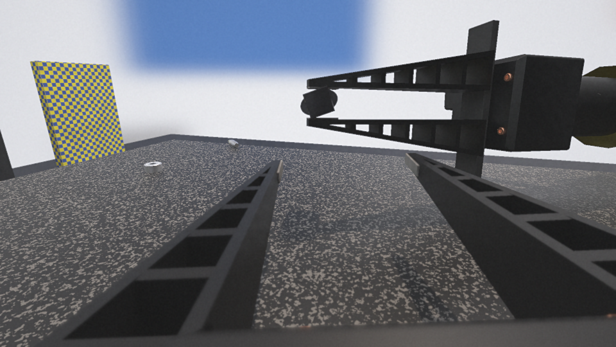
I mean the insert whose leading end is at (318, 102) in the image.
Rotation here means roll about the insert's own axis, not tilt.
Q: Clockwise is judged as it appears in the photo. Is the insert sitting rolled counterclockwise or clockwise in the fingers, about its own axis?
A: Counterclockwise
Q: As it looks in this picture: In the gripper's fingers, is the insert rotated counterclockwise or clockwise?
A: Counterclockwise
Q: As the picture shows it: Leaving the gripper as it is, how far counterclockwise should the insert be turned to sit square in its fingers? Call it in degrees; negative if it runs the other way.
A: -19
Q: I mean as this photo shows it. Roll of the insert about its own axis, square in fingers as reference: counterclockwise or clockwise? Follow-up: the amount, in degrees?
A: Counterclockwise, 19 deg
